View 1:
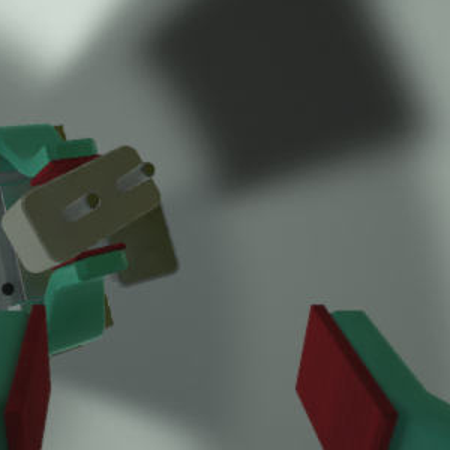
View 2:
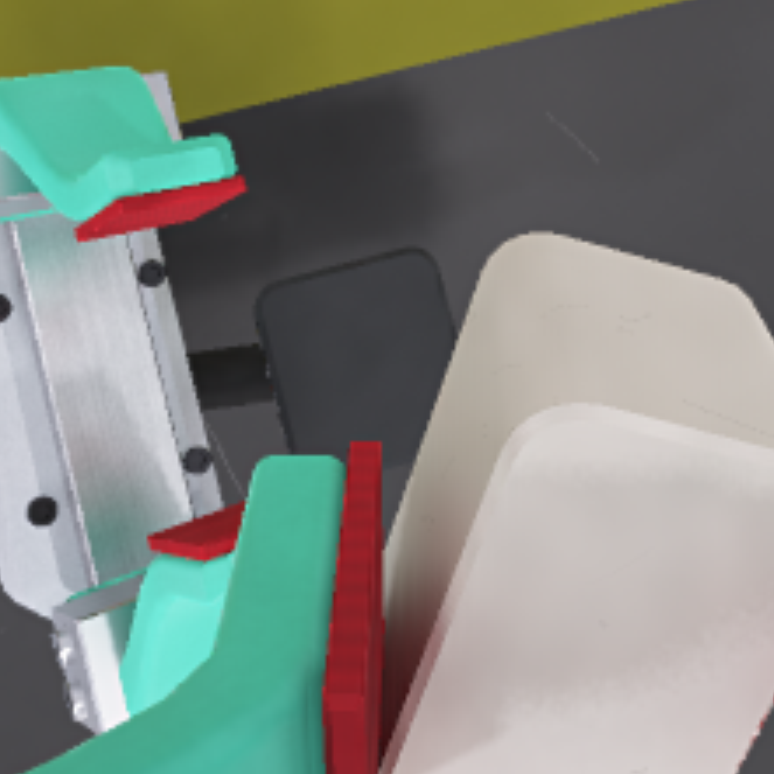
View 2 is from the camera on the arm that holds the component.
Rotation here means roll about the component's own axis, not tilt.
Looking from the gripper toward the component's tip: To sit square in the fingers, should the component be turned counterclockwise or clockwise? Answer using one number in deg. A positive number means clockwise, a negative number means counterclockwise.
-17
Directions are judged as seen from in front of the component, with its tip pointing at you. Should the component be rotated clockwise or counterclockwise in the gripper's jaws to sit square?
clockwise
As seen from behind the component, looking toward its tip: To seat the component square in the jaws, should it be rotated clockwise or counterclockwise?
counterclockwise
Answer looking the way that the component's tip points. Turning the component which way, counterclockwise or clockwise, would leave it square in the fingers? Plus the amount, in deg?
counterclockwise, 17 degrees
